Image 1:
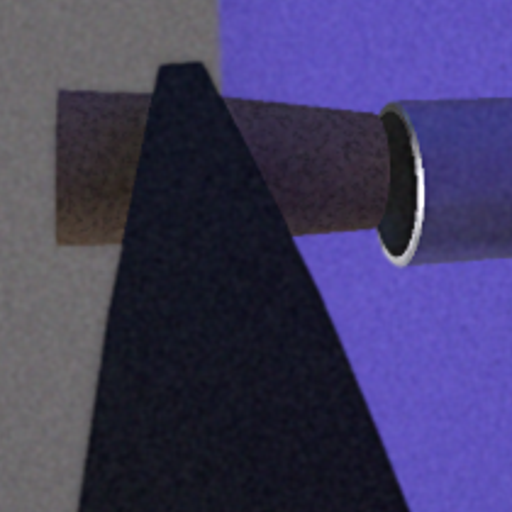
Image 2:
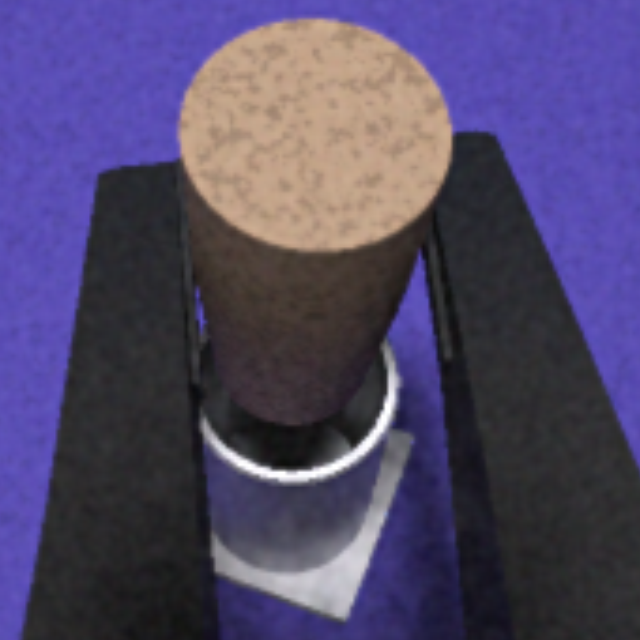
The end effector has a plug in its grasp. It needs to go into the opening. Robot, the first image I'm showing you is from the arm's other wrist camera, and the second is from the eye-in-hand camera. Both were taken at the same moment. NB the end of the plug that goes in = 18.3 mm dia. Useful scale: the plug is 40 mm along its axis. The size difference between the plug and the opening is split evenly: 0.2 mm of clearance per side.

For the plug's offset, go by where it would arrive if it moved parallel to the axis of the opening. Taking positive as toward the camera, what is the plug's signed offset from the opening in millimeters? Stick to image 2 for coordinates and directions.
-2 mm
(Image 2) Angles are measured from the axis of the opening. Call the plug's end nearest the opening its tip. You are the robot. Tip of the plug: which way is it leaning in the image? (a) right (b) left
b
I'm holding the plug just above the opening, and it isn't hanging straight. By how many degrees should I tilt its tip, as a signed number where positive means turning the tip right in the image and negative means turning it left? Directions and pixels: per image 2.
2°
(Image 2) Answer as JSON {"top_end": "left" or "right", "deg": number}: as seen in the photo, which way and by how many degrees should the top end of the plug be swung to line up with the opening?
{"top_end": "left", "deg": 2}
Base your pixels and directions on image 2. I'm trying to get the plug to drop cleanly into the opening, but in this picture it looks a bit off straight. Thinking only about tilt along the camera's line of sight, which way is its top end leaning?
Away from the camera
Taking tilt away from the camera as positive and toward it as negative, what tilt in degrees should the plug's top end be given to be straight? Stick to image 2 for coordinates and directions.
-3°
